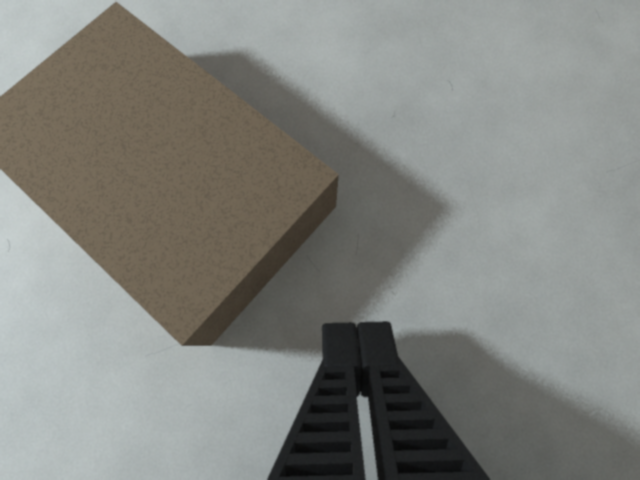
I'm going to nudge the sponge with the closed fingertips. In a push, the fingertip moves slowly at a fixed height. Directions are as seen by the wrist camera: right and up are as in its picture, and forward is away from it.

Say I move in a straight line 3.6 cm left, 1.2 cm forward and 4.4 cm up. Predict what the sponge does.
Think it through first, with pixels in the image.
The push goes from (355, 338) to (252, 207).
In the image, it goes mostly up.
The center of mass is at (163, 171).
The push's line passes right of the center of mass.
Pushing up, right of the center of mass, turns it counterclockwise.
Answer: It slides, and turns counterclockwise by about 5° (seen from above).
